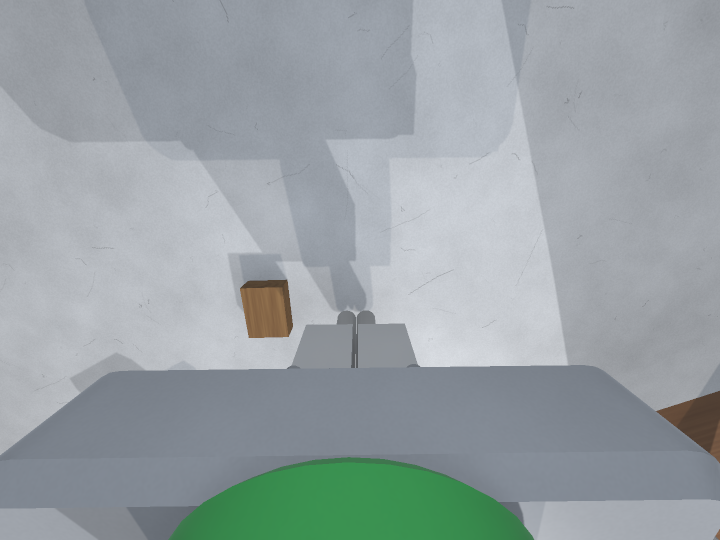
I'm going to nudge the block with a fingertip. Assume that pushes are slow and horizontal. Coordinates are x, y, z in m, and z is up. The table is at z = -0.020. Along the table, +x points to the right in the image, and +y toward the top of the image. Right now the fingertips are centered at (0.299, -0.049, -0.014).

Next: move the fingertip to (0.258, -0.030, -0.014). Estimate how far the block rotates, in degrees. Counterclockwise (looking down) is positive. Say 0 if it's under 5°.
43

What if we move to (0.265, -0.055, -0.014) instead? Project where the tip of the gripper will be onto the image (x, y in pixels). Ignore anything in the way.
(292, 332)
